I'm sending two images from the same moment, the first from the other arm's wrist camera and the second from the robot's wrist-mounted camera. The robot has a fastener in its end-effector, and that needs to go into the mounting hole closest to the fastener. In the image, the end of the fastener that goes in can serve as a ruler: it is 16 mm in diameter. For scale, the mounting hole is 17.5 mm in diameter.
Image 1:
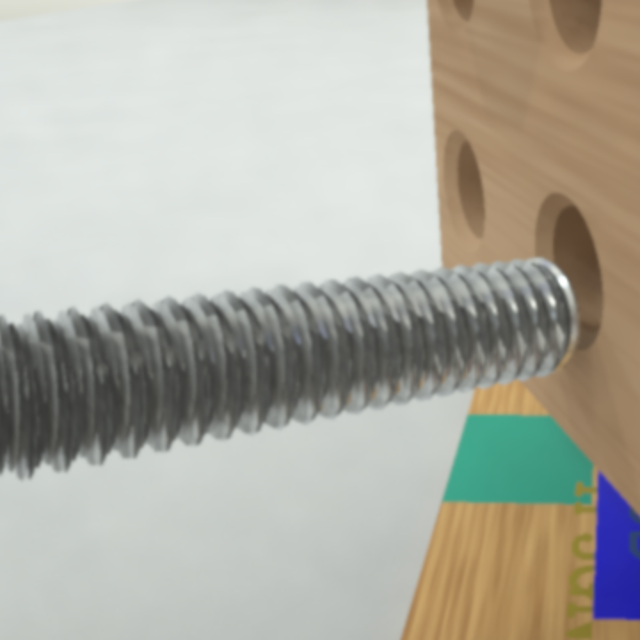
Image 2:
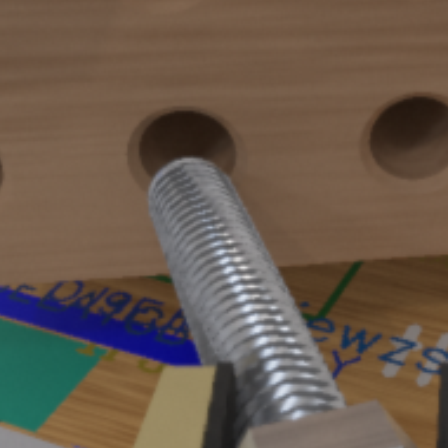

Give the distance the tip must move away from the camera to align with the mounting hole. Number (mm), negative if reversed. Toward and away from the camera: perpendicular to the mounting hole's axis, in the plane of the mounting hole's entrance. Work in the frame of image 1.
-2.9

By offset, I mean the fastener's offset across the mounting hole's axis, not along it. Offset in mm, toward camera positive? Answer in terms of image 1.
-2.9 mm

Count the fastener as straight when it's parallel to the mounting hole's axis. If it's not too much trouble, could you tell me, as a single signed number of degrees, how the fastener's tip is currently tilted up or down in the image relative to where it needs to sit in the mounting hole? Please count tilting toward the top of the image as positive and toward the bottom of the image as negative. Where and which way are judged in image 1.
-3°

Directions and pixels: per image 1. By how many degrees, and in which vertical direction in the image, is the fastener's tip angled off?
3° down

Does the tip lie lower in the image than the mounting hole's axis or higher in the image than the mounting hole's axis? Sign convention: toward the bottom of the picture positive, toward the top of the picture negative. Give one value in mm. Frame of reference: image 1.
5.3

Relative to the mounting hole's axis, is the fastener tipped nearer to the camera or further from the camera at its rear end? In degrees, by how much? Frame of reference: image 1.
15° nearer

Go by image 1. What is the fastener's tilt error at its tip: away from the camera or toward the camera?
The tip is off by 15° away from the camera.
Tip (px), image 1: [546, 315]
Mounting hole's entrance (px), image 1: [566, 271]
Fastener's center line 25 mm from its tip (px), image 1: [380, 340]
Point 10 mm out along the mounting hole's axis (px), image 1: [497, 284]
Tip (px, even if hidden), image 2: [189, 196]
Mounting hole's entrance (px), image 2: [187, 159]
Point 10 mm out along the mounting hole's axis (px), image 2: [186, 190]
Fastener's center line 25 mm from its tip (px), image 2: [215, 256]
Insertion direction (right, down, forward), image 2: [-0.11, -0.69, 0.72]
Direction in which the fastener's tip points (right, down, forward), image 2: [-0.32, -0.53, 0.79]
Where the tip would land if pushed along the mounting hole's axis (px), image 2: [190, 187]
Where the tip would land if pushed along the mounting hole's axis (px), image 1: [566, 311]

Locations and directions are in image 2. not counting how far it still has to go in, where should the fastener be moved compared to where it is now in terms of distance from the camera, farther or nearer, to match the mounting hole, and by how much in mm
nearer, 6.0 mm
